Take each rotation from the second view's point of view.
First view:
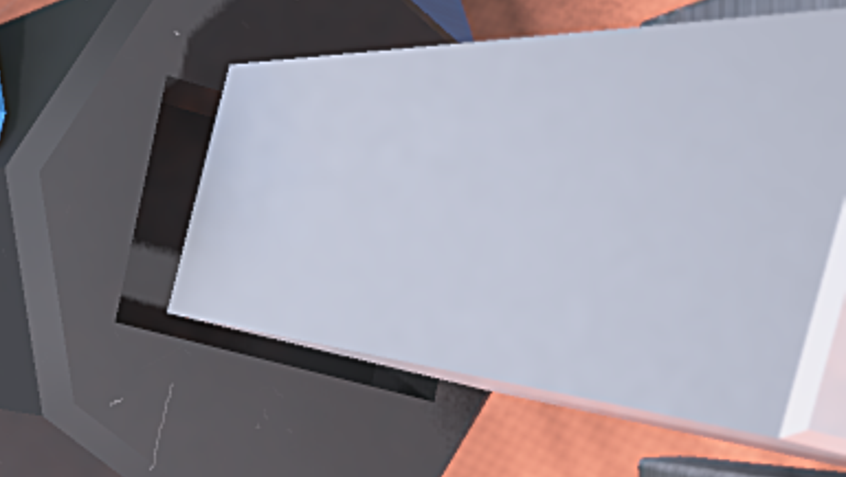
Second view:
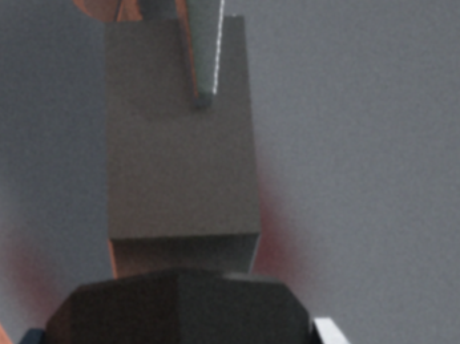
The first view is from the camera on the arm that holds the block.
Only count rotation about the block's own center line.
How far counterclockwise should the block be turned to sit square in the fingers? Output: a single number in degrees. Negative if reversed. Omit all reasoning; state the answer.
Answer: -13.6
